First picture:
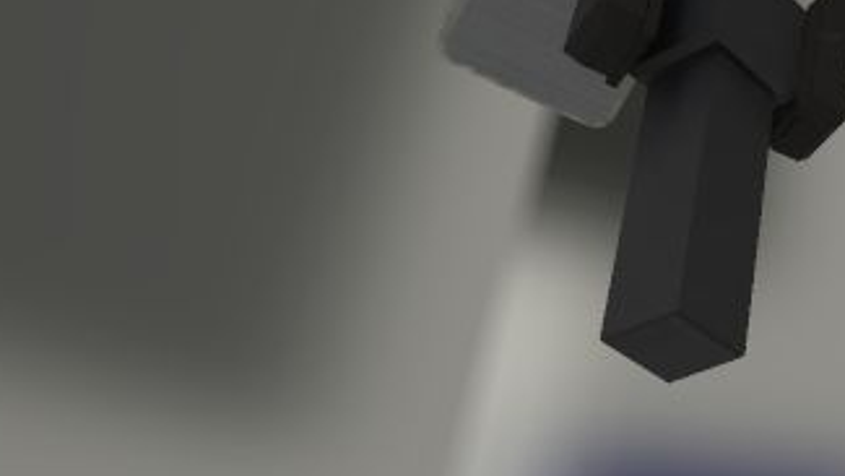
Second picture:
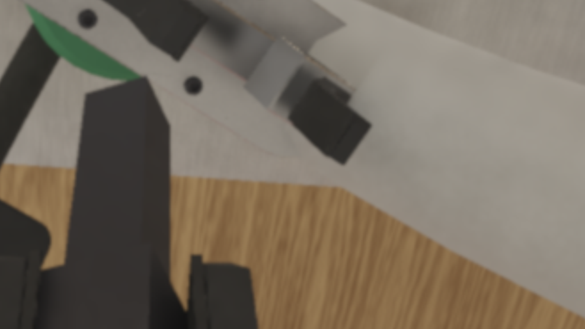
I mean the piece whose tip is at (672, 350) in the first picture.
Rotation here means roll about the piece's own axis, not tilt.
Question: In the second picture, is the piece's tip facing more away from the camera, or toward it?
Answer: Away
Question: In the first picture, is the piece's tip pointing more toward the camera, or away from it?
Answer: Toward
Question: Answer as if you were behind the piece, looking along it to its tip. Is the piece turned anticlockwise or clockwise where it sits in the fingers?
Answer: Anticlockwise
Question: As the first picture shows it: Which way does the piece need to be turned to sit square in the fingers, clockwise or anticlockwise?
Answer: Anticlockwise
